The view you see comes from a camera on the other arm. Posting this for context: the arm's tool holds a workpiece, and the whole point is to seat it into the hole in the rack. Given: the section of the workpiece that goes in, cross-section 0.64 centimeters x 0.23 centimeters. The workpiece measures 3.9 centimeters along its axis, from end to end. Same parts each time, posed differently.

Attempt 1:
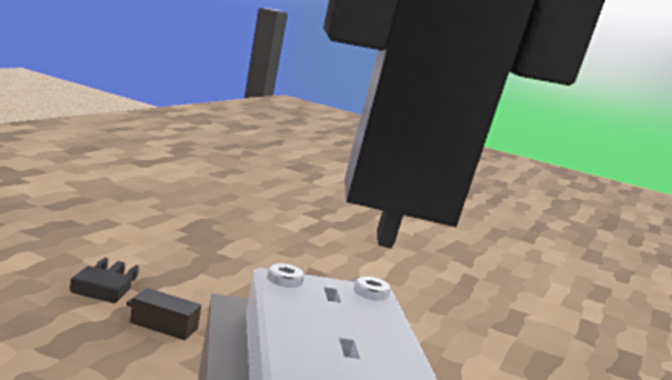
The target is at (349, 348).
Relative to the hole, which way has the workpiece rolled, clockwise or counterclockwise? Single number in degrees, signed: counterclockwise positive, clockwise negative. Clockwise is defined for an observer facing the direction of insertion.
-8
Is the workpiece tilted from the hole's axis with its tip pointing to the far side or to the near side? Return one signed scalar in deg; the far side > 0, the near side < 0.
-3
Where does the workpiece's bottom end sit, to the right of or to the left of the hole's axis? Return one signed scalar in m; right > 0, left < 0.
0.001
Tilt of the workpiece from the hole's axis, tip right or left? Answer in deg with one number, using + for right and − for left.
-1
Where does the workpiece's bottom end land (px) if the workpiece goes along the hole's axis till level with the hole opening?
(355, 345)

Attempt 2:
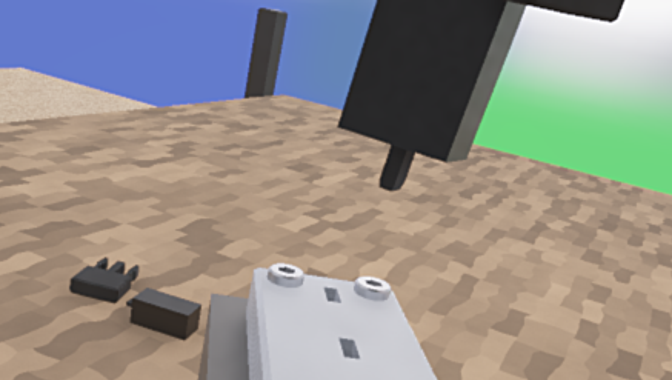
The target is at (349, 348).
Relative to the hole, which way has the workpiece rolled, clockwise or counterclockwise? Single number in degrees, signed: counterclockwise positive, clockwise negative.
-27
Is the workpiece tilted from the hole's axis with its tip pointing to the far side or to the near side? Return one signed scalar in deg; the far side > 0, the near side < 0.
-5
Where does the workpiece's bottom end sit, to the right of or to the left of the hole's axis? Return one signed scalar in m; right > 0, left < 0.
0.000
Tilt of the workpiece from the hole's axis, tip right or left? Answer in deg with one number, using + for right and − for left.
-5
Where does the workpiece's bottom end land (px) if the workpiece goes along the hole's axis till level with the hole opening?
(348, 343)

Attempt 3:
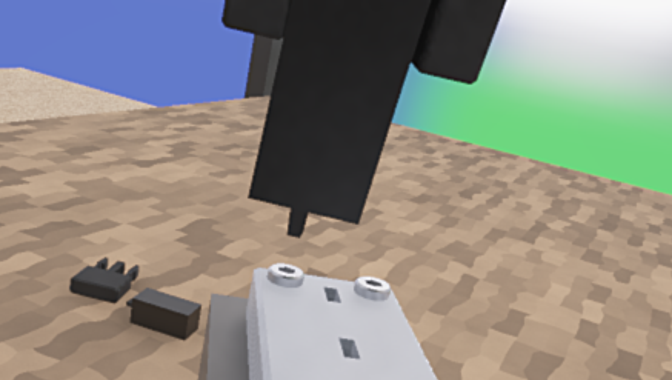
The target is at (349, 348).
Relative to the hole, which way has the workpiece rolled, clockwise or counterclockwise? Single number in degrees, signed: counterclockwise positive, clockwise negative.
-6
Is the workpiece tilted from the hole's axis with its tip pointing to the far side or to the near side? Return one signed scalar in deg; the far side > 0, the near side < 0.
4
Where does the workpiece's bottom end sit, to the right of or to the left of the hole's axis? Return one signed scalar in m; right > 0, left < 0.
-0.012
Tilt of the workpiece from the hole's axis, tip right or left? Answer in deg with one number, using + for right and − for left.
-3
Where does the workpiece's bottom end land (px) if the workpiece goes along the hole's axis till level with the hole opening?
(272, 333)

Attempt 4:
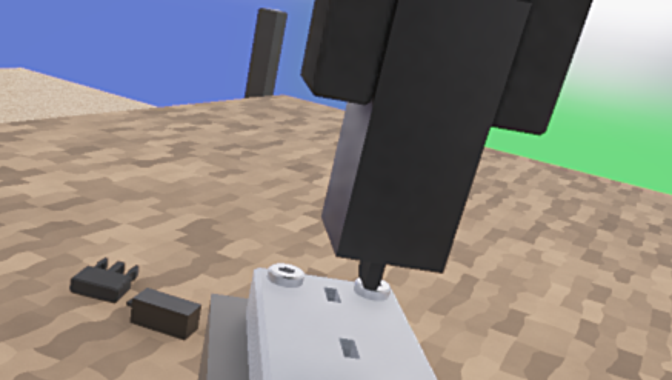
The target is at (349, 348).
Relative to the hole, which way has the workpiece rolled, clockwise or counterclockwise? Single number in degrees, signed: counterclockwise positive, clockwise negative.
0
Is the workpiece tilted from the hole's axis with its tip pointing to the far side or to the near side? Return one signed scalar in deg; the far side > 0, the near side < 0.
0
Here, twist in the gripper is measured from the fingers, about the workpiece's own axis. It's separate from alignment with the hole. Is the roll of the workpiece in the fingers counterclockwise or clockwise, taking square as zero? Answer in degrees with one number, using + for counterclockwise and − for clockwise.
0
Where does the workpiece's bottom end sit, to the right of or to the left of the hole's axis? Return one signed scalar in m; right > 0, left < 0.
0.000
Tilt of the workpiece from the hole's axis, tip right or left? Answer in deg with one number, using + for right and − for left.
0
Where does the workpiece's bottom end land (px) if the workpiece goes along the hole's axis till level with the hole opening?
(349, 348)

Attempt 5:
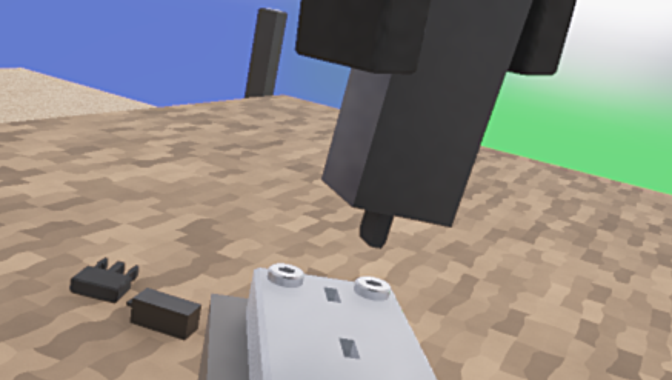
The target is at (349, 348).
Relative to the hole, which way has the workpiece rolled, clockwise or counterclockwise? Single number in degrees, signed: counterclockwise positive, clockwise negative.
7
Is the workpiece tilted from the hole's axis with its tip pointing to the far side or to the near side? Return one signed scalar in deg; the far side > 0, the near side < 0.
-5
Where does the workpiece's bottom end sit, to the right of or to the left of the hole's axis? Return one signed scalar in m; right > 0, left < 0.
-0.001
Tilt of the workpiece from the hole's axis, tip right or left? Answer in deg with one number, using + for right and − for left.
-2
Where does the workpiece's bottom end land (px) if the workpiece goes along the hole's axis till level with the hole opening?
(345, 334)

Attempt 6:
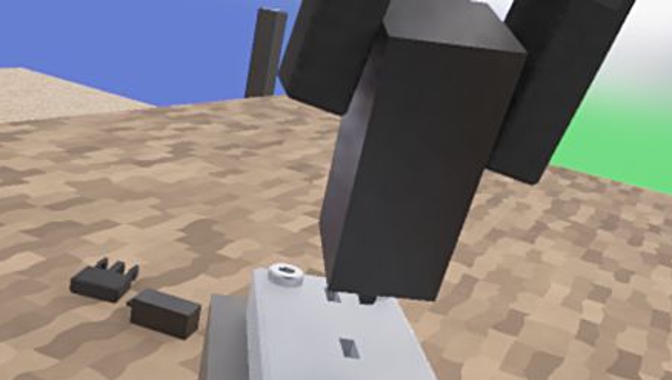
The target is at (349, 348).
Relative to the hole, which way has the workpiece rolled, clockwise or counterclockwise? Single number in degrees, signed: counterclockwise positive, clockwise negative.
0
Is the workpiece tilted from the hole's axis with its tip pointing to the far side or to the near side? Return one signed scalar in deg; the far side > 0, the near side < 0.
14
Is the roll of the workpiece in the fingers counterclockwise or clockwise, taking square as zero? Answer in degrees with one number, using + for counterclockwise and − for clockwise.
3
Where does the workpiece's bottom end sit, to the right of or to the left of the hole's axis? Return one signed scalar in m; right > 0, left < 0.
0.000
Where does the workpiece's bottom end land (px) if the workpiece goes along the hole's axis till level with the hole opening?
(349, 347)

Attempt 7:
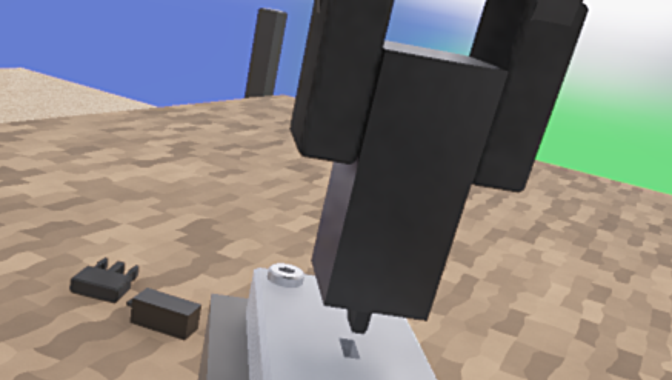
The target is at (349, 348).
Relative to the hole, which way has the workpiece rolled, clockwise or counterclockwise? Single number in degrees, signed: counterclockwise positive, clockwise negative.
0
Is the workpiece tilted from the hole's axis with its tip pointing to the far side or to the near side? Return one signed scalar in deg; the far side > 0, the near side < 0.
0
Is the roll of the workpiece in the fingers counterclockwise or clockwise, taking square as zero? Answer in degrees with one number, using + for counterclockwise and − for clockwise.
0
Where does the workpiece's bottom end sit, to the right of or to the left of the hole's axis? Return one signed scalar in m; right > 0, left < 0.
0.000
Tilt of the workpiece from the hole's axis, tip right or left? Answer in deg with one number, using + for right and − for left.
0
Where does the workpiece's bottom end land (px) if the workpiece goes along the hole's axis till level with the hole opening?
(349, 348)

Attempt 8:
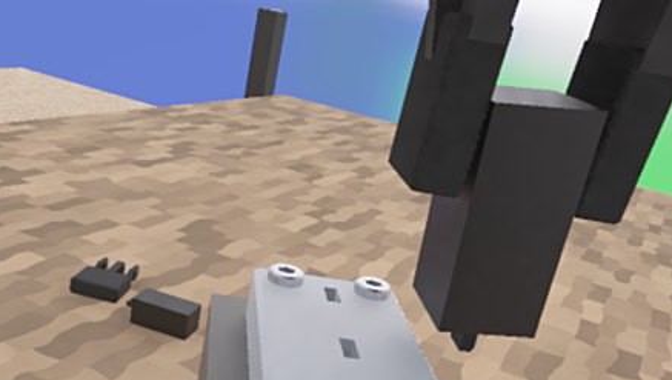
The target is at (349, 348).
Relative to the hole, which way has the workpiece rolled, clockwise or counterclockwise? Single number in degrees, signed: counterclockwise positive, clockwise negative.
0
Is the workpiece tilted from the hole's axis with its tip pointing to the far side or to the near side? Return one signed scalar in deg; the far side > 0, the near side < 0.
2
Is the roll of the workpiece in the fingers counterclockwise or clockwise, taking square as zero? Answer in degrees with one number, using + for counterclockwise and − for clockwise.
0
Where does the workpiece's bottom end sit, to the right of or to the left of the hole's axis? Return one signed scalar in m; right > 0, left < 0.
0.017
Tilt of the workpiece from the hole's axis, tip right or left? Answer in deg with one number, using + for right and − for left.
4
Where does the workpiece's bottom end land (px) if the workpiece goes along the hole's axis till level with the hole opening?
(459, 347)
